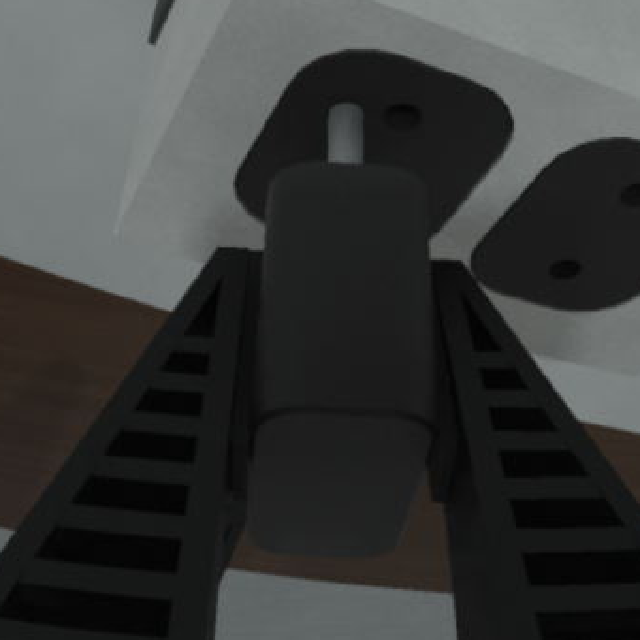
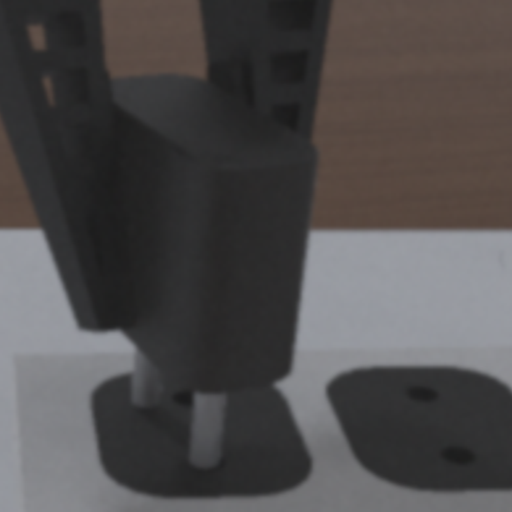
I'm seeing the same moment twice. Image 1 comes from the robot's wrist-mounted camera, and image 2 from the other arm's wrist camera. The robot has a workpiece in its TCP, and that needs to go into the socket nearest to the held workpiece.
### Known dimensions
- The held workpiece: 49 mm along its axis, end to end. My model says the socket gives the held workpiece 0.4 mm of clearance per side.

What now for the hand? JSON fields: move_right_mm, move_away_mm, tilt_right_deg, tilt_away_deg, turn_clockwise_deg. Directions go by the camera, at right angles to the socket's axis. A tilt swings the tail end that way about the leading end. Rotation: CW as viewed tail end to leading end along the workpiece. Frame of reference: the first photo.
{"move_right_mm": 4.0, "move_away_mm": 0.4, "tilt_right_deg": -1, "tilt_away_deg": 0, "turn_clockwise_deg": 20}
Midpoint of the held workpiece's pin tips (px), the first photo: (340, 161)
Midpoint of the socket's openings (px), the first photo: (370, 162)
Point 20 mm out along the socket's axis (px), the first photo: (368, 283)
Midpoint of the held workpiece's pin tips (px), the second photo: (173, 432)
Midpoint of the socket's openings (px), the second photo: (197, 428)
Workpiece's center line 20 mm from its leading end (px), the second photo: (183, 311)
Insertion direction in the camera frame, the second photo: [-0.03, 0.86, 0.51]
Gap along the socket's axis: 0 mm
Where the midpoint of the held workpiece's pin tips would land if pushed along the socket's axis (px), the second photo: (173, 433)
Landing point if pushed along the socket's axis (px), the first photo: (340, 160)
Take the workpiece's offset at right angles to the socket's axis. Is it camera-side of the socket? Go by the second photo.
Yes.
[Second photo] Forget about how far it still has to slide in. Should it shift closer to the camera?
No
